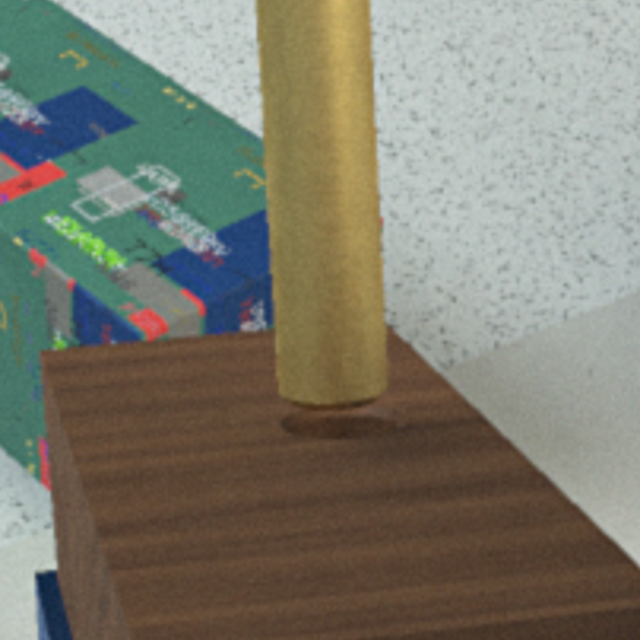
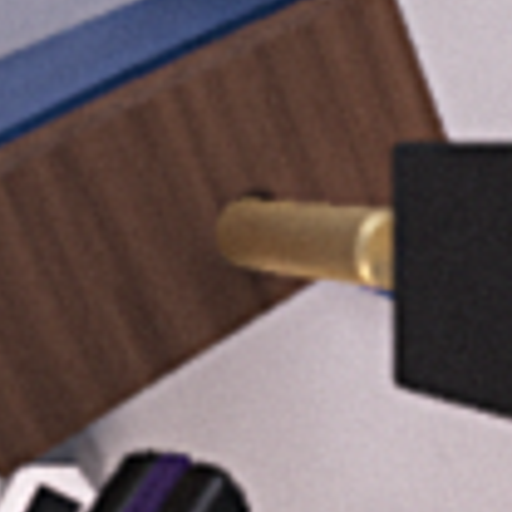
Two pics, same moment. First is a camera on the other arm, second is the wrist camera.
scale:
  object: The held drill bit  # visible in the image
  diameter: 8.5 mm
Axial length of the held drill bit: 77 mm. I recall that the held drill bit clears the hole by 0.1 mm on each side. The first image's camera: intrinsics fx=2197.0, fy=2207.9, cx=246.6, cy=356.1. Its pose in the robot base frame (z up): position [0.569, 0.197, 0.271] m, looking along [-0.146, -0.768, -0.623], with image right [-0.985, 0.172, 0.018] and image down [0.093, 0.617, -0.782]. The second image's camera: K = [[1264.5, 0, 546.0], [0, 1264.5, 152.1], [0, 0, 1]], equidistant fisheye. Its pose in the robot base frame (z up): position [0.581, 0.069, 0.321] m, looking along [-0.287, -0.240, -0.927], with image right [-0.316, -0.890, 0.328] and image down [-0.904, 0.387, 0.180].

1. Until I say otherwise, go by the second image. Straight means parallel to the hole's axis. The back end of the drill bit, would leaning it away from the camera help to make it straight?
Yes
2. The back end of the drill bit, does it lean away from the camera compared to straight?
No
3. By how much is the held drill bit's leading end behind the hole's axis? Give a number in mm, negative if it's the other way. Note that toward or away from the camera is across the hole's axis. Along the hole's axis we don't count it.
-4.1
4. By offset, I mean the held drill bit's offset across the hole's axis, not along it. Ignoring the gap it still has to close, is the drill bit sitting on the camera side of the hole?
Yes
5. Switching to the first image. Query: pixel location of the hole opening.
(342, 421)
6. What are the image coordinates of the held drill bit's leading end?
(334, 398)
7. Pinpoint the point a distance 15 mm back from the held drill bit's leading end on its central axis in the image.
(323, 207)
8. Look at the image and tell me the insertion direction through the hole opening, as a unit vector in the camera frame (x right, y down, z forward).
[0.06, 0.97, 0.24]
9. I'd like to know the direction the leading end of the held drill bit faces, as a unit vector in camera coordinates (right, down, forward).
[0.06, 0.96, 0.27]
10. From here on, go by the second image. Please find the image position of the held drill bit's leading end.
(243, 232)
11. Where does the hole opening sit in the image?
(259, 226)
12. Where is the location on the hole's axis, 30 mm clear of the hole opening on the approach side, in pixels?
(390, 239)
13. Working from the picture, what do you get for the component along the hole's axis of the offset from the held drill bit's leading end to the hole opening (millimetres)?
3.1
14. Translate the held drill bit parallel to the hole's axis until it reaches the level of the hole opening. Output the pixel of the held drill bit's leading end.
(231, 231)
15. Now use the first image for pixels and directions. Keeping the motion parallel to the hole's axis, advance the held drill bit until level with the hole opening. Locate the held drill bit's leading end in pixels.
(336, 436)
